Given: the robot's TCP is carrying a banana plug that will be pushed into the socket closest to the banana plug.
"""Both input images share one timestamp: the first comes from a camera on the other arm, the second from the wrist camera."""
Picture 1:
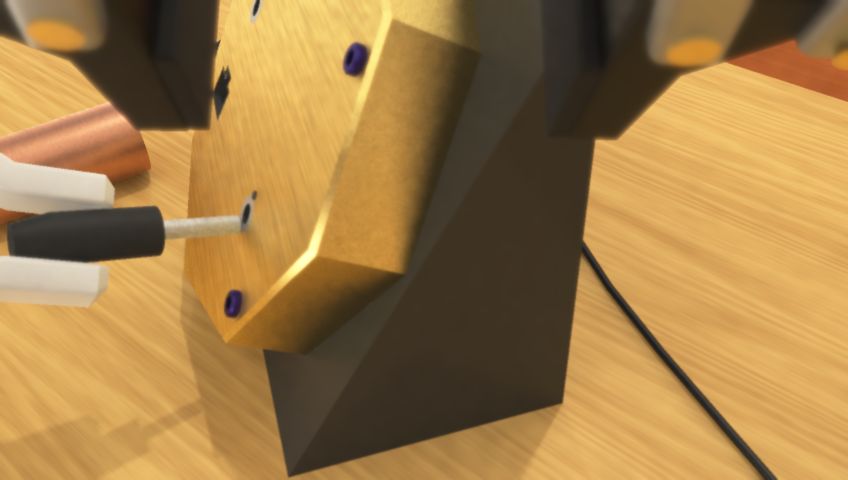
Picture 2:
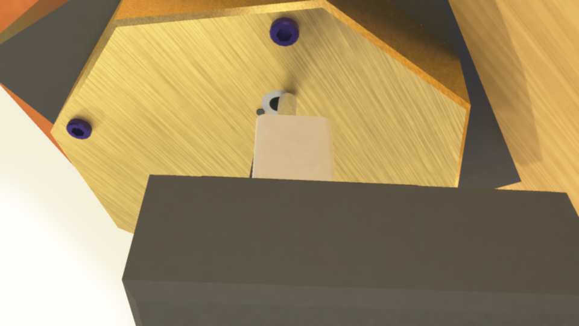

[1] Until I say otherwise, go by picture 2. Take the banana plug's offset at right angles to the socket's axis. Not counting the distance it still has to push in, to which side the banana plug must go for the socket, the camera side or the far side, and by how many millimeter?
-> To the far side, 2.0 mm.
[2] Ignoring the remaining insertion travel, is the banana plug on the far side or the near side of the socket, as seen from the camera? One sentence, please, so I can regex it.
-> It is on the near side.
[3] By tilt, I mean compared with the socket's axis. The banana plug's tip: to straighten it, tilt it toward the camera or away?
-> Toward, by 17°.
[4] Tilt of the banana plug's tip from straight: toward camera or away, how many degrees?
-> Away, 17°
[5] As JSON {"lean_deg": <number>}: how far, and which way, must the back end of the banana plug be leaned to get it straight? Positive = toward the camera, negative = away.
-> {"lean_deg": -17}
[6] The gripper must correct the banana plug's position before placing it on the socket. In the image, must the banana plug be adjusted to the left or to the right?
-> To the left
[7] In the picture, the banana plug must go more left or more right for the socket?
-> More left
